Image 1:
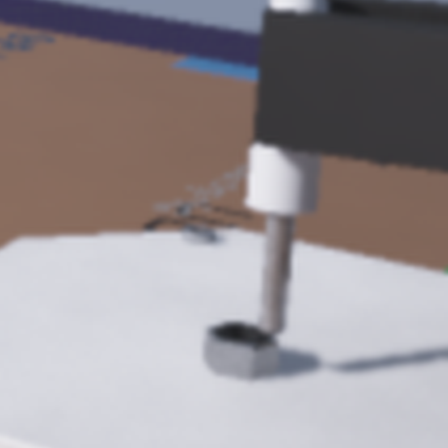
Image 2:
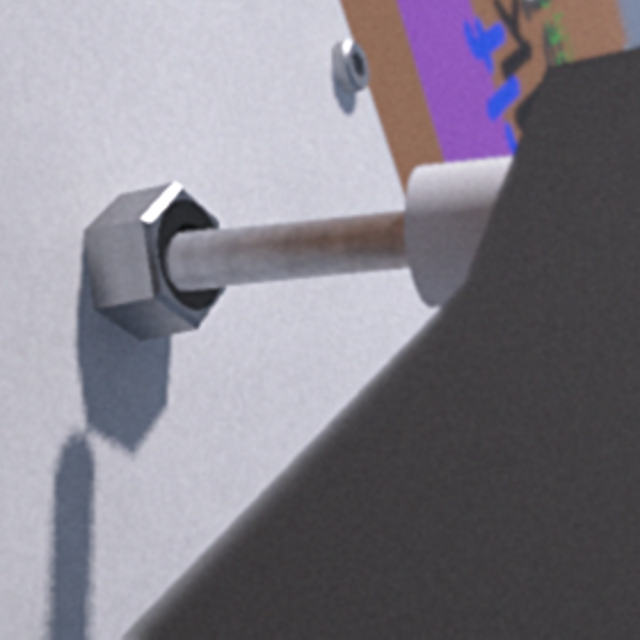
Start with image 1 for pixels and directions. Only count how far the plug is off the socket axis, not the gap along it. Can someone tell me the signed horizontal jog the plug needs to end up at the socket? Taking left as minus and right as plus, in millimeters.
-4.1 mm

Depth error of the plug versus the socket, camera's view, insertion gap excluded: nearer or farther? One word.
nearer

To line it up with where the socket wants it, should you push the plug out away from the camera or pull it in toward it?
Push out

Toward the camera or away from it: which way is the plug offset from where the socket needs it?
Toward

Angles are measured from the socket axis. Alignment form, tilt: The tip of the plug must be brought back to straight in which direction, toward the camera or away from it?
The tip must be brought back 6.7° away from the camera.

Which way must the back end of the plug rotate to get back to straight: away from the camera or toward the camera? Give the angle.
Toward the camera, 6.7°

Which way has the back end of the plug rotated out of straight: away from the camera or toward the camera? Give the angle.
Away from the camera, 6.7°
